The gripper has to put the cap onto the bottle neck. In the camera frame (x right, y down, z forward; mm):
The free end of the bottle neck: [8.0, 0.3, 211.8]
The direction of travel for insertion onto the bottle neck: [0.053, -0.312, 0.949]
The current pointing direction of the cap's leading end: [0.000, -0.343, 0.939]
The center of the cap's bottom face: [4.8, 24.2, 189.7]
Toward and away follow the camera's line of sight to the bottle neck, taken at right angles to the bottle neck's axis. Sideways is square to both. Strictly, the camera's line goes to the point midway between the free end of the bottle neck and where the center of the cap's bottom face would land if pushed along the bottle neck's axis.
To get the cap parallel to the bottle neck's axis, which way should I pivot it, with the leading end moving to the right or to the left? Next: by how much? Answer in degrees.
3° right
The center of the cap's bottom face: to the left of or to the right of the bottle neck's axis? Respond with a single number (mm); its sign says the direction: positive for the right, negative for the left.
-1
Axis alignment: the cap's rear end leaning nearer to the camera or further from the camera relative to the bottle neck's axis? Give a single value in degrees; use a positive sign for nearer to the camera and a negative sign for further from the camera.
-2
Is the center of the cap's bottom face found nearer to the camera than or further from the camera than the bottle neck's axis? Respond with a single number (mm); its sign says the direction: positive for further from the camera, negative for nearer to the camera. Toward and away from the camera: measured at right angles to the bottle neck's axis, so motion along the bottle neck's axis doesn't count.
16
